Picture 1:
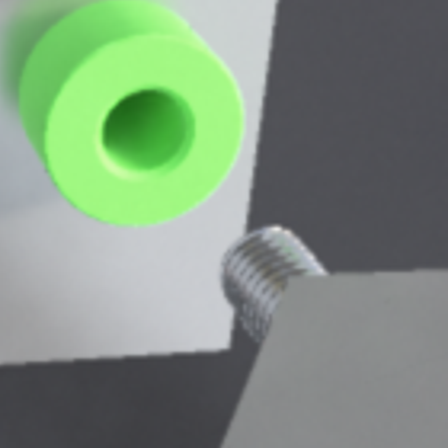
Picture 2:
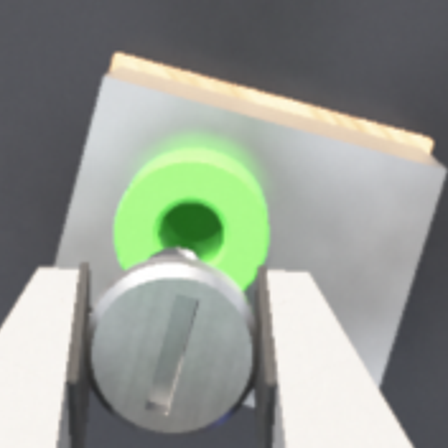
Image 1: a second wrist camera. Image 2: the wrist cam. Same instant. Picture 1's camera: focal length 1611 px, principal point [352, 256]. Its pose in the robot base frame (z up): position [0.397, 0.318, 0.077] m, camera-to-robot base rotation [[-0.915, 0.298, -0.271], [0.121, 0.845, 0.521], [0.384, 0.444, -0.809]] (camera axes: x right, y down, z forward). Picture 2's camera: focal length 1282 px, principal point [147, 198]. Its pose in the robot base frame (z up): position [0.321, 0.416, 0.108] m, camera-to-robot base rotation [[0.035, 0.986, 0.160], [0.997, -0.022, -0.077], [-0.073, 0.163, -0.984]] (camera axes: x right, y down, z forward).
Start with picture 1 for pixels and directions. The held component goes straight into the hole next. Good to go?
No. Tilt the held component's tail end 2 deg left and 3 deg up in the image, pivoting on its tip. Shift the held component 1.1 mm left and 1.1 mm down in the image. Then push it straight in.
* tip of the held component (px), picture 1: [260, 266]
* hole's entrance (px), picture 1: [146, 134]
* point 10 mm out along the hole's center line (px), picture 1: [169, 166]
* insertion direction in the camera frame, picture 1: [-0.38, -0.44, 0.81]
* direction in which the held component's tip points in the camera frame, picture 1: [-0.42, -0.48, 0.77]
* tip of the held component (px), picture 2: [172, 282]
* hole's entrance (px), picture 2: [191, 235]
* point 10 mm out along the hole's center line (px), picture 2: [188, 247]
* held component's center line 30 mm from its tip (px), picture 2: [172, 333]
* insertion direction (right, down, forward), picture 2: [0.07, -0.16, 0.98]
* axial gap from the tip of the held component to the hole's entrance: 39.2 mm
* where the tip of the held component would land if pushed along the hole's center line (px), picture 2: [185, 228]
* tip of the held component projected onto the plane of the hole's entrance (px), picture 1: [153, 124]

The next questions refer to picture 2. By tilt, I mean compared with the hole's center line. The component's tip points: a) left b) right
a
